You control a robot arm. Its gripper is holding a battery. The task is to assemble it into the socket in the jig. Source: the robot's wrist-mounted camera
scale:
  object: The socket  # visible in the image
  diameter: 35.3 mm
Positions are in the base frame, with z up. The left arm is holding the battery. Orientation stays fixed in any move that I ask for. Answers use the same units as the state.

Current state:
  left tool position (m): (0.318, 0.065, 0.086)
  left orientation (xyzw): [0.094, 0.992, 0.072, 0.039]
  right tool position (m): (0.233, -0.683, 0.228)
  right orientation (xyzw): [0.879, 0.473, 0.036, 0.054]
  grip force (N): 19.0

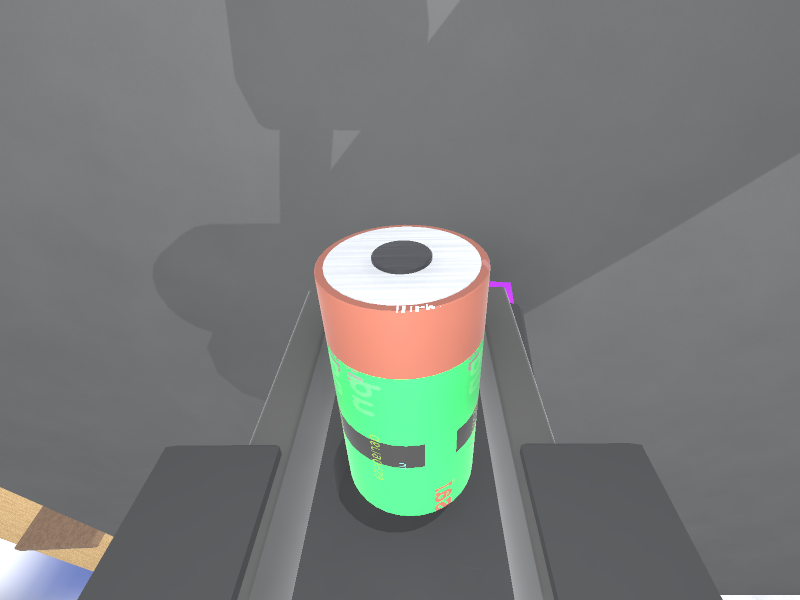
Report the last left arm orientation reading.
[0.094, 0.992, 0.072, 0.039]
